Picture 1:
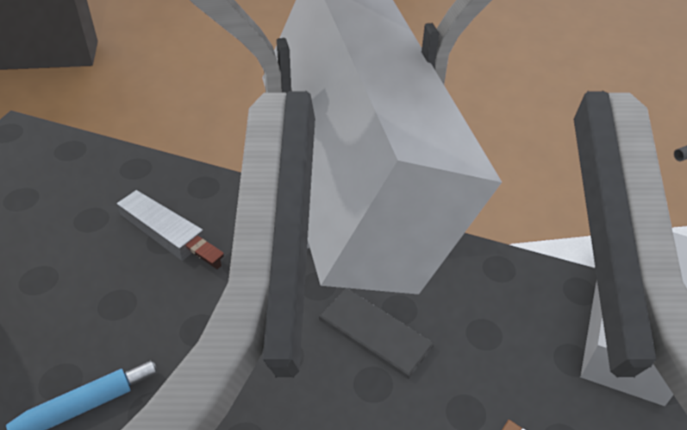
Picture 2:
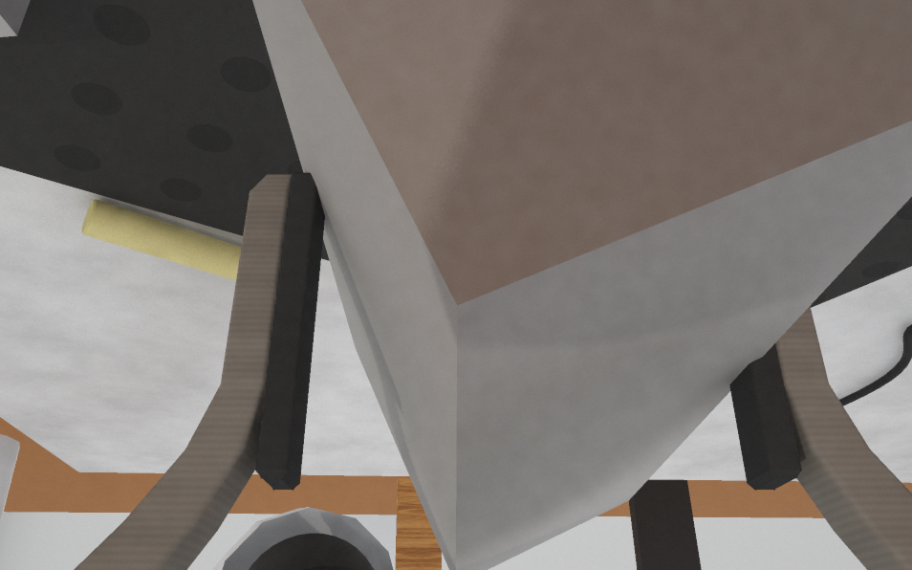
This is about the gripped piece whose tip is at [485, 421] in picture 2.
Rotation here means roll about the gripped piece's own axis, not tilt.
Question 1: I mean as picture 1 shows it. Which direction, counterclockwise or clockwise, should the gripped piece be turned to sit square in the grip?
Counterclockwise

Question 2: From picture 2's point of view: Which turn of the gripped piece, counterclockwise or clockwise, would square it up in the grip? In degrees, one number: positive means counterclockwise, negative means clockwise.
-24

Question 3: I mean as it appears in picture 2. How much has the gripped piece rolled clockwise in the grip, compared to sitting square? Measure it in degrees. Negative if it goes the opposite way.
-24
